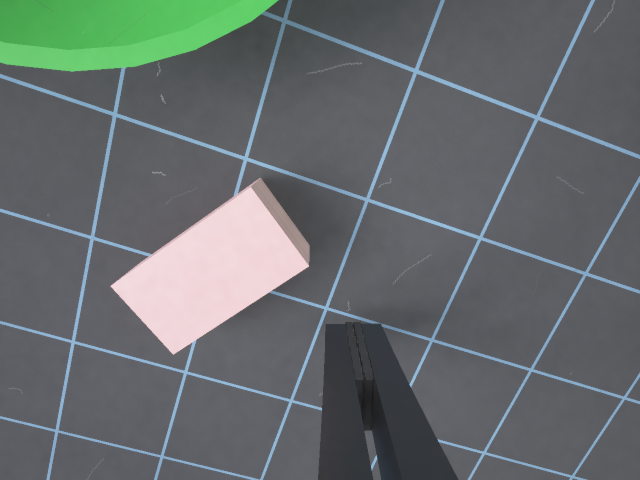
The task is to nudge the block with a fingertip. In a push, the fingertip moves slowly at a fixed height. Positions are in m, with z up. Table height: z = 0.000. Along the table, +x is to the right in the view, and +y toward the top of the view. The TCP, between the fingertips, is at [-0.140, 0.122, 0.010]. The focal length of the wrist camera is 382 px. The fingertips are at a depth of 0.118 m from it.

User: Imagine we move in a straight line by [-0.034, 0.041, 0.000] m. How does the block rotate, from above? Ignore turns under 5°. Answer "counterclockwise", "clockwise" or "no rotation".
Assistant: counterclockwise

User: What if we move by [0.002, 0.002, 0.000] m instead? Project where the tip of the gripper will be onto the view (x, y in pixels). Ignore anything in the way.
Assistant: [360, 337]
